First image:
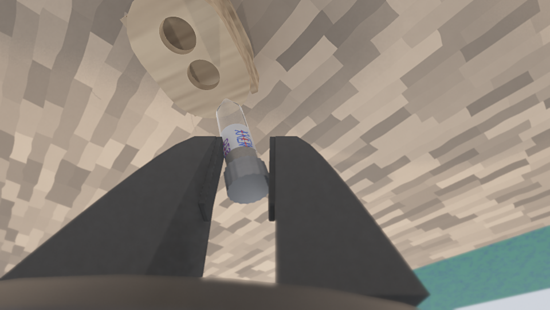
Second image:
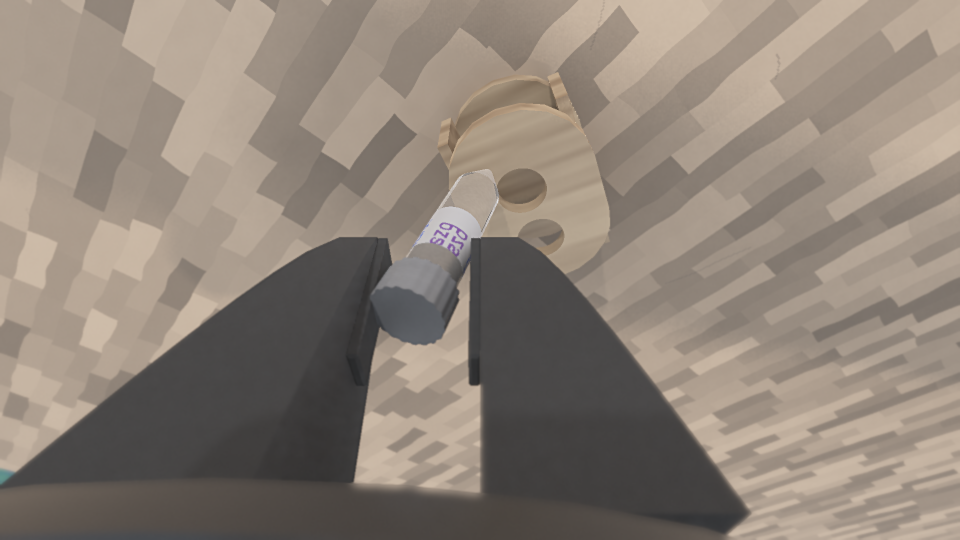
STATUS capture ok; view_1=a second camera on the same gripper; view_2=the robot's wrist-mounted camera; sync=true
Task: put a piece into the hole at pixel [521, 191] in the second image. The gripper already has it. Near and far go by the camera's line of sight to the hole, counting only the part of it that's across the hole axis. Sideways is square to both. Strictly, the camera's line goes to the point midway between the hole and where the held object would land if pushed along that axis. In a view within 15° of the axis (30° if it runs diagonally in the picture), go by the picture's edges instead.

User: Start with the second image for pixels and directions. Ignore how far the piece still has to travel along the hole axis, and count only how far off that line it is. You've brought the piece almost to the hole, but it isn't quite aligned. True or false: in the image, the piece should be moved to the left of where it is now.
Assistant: False
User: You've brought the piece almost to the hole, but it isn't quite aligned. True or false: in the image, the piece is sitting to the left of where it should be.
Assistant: True
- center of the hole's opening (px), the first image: (203, 75)
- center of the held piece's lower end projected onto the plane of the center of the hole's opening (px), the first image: (228, 93)
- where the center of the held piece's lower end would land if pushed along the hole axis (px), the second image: (486, 162)
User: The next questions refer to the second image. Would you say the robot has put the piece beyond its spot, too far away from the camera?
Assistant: No
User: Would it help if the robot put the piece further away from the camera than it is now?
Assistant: Yes
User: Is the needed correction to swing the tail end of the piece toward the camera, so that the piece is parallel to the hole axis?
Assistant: no
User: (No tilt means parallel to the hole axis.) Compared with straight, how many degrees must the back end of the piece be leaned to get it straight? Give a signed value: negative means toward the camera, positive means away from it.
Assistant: +2°
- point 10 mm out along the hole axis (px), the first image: (198, 87)
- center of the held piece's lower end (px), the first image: (226, 101)
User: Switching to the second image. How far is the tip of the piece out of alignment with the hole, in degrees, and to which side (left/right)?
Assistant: 16 degrees, right
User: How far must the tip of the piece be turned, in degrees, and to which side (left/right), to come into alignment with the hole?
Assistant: 16 degrees, left
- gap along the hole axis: 0.0062 m
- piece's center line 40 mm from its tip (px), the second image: (427, 279)
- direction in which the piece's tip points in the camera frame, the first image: [-0.27, -0.66, 0.70]
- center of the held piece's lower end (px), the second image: (487, 174)
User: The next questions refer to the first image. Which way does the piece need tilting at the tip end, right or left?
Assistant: Right
